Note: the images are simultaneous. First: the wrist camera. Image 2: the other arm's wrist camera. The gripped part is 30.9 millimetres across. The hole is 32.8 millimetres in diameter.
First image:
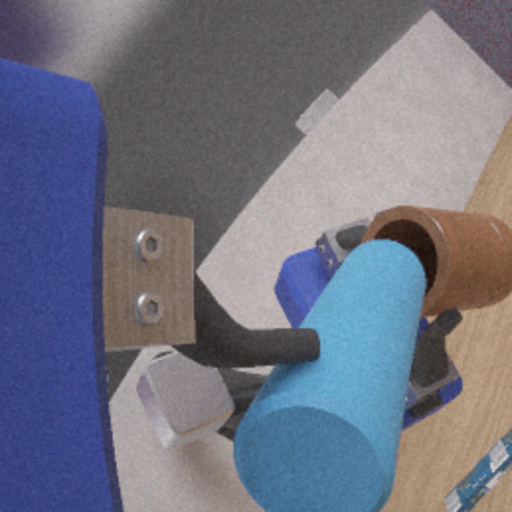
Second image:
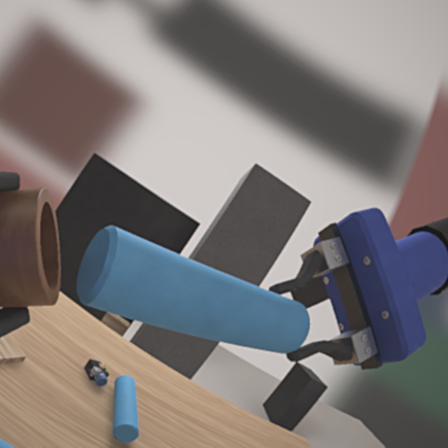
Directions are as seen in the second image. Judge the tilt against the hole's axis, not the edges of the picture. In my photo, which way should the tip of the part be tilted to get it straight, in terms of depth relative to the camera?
Away from the camera
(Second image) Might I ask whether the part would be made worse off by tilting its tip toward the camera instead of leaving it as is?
Yes
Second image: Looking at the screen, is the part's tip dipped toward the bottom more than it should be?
No
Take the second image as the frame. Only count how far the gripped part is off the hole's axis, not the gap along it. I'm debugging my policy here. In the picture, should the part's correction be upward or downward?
Upward
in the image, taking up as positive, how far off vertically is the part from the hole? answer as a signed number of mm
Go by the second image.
-6.8 mm
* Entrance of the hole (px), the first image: (401, 262)
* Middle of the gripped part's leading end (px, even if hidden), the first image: (382, 281)
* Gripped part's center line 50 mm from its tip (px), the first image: (361, 333)
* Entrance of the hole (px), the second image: (50, 246)
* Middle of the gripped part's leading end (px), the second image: (91, 262)
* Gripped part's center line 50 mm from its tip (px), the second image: (197, 300)
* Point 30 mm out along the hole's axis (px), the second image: (131, 240)
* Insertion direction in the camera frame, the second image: [-0.98, 0.07, -0.19]
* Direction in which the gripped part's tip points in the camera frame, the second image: [-0.80, -0.41, -0.44]
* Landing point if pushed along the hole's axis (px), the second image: (51, 265)
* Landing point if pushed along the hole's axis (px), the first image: (407, 279)
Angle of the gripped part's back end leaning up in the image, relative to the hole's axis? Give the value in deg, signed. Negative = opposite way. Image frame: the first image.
-15
